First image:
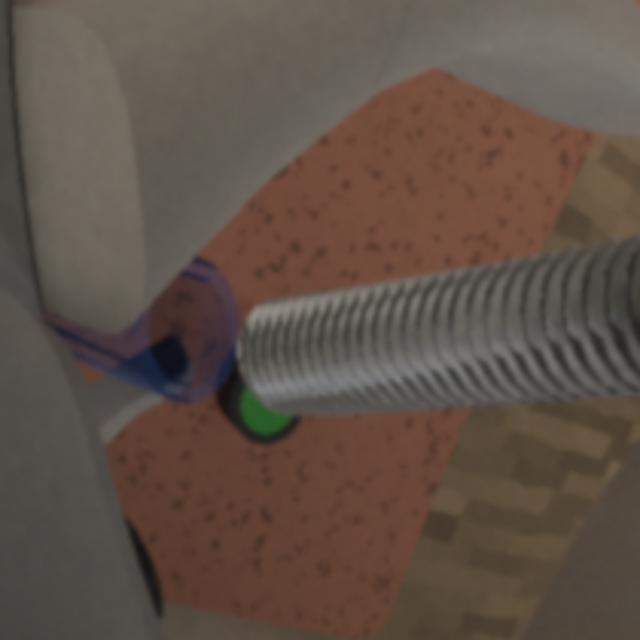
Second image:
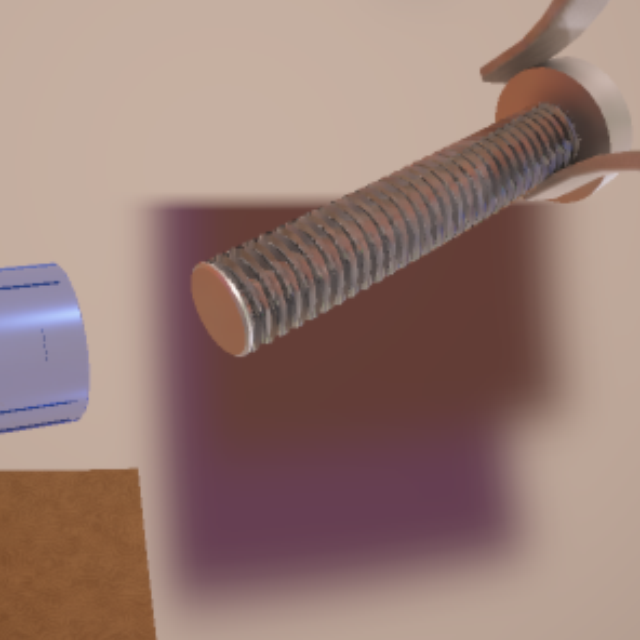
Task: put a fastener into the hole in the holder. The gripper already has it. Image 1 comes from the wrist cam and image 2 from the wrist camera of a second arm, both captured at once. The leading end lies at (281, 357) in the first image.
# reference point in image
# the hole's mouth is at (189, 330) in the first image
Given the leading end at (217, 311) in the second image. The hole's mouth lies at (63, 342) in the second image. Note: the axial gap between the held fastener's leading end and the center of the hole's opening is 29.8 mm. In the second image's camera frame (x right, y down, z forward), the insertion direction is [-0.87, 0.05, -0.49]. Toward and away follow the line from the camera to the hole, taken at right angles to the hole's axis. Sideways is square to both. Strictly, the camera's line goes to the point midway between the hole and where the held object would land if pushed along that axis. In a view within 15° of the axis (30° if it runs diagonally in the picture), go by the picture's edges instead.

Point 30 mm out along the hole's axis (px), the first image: (288, 361)
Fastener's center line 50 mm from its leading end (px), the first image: (458, 339)
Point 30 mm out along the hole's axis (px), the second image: (216, 319)
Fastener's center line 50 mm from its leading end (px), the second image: (405, 215)
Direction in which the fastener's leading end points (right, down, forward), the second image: [-0.82, 0.33, -0.47]
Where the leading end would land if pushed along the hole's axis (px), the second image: (64, 334)
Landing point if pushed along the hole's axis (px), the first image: (183, 326)

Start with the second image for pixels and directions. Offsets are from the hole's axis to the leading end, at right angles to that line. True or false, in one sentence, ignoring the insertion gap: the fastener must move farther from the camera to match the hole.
True, it must move farther from the camera.

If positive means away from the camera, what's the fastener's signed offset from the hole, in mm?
-1.2 mm

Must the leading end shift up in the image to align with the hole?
No

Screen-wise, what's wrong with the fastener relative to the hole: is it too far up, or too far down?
It's too far up on the screen.
